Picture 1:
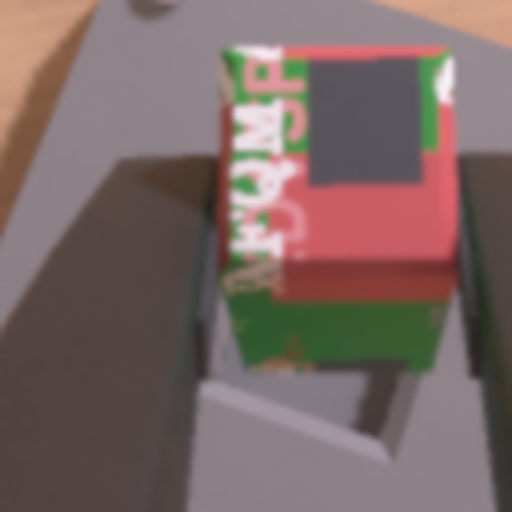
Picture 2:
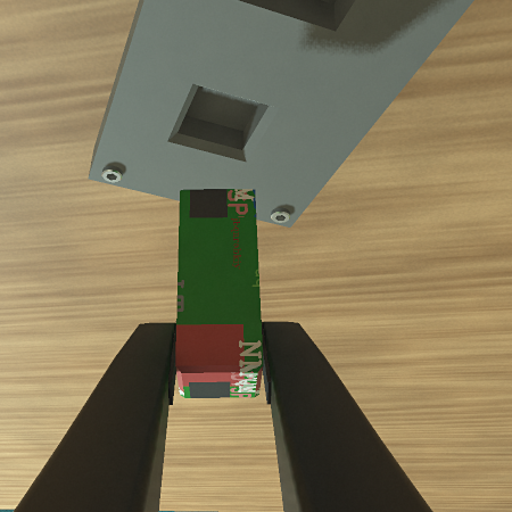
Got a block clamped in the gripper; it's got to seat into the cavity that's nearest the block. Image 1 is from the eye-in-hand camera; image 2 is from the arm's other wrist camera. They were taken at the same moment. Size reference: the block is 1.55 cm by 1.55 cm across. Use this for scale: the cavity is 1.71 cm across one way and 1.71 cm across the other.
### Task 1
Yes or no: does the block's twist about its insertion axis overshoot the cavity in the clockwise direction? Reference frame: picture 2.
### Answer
No

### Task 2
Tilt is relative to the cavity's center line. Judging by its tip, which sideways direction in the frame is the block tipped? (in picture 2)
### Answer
Left
